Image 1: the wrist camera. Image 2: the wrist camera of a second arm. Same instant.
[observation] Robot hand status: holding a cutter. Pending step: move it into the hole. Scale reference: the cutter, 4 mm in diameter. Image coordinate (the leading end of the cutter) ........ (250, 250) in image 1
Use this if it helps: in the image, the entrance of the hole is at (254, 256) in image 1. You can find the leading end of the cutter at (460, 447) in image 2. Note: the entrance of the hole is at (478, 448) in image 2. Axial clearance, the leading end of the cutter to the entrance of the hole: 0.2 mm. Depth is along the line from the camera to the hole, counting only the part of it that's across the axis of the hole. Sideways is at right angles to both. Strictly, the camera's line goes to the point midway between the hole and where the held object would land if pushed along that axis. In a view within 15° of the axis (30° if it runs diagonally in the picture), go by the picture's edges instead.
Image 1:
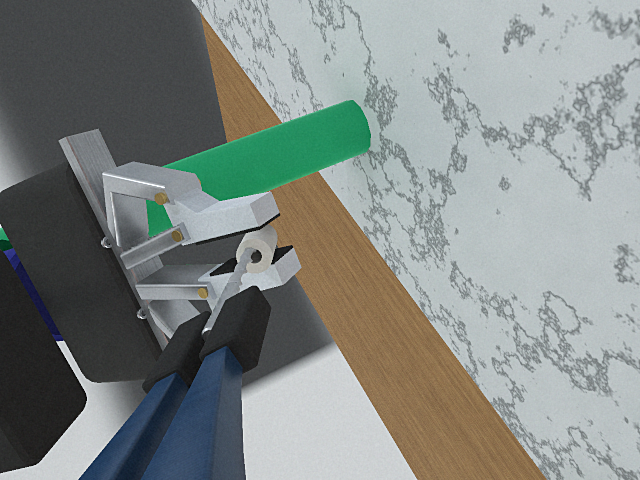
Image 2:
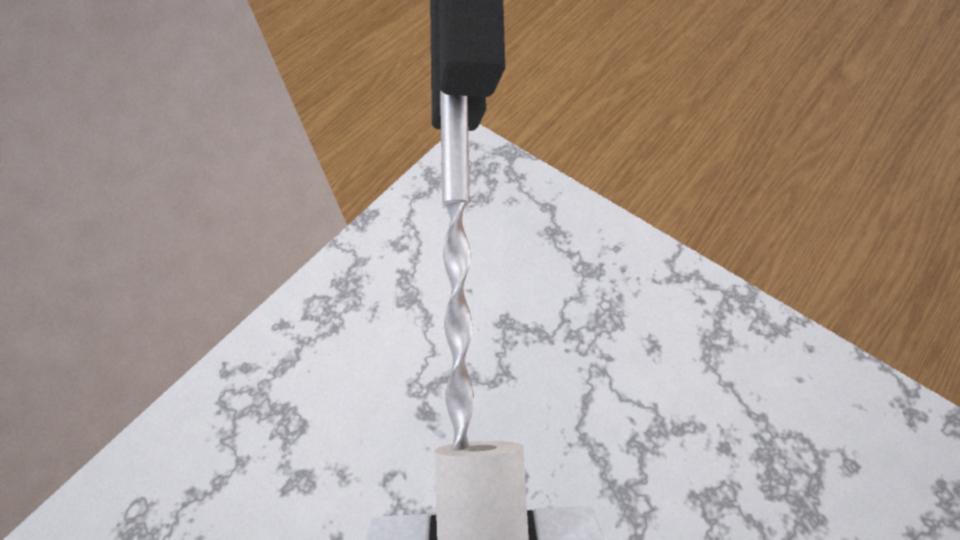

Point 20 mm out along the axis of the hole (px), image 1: (246, 275)
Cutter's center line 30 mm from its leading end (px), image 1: (235, 283)
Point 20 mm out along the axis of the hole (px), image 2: (472, 302)
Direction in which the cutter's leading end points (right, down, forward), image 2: [0.02, 0.99, -0.11]
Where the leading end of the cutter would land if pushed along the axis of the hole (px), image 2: (460, 449)
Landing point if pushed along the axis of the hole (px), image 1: (250, 249)

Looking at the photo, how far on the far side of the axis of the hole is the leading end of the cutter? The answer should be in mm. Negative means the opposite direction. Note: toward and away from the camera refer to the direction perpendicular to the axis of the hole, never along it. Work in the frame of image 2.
-0.3

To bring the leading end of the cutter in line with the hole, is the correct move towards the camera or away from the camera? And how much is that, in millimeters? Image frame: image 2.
Away, 0.3 mm

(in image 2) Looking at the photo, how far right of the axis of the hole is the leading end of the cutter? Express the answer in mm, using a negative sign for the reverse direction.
-2.5

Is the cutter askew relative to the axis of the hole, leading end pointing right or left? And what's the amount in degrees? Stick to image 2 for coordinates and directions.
Left, 1 degree

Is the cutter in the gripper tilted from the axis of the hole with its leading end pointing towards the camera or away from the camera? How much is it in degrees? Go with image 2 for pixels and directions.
Away, 2 degrees

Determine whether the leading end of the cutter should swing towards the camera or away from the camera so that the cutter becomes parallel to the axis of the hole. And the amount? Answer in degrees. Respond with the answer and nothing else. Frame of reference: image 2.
Towards, 2 degrees
